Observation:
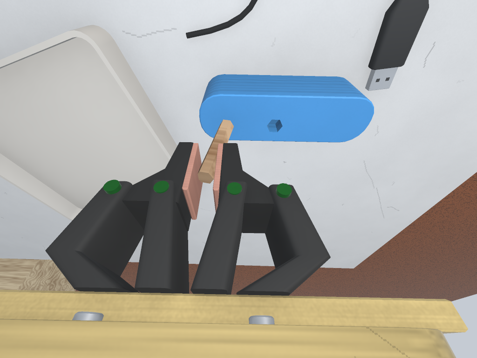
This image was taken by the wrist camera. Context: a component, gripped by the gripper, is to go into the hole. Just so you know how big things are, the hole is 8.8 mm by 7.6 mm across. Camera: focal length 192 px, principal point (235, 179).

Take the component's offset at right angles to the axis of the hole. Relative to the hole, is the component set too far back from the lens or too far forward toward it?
Too far forward toward the lens, 5.9 mm.

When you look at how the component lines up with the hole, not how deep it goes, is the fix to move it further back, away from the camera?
Yes

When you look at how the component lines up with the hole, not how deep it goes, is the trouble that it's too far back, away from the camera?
No

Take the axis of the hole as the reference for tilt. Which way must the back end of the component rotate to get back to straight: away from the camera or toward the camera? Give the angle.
Toward the camera, 2°

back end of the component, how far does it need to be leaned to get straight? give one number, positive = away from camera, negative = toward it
-2°

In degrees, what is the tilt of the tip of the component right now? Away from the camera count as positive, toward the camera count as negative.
-2°

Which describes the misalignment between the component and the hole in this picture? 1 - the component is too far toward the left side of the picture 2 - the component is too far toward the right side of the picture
1

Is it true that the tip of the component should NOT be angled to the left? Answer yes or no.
no
